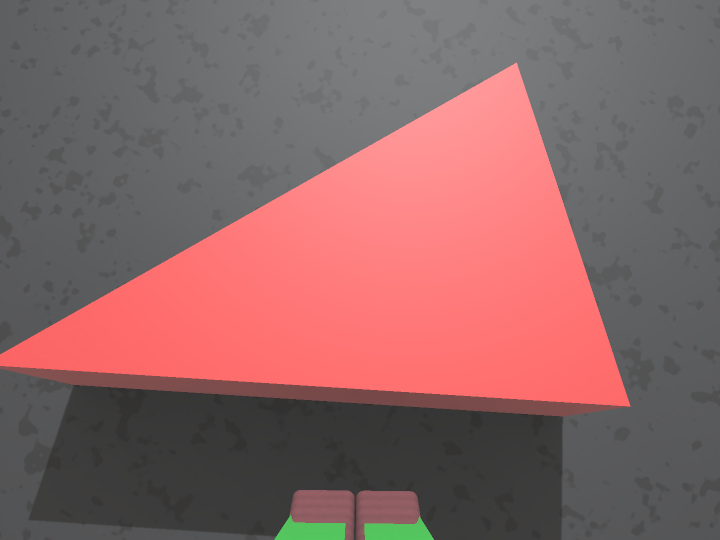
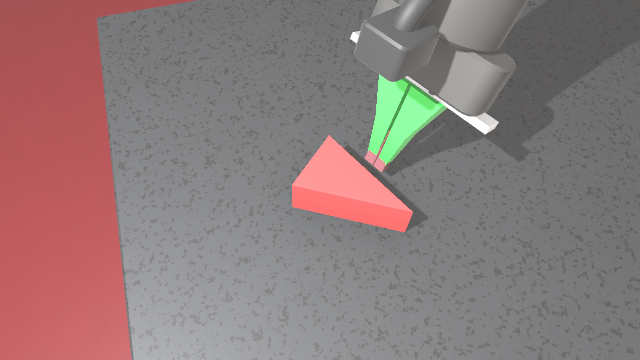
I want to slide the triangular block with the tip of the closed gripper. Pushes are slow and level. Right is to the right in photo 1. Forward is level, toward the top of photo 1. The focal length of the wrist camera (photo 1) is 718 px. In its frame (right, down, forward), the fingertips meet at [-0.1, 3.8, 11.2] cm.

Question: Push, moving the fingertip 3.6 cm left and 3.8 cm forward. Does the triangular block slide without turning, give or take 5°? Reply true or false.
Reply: false
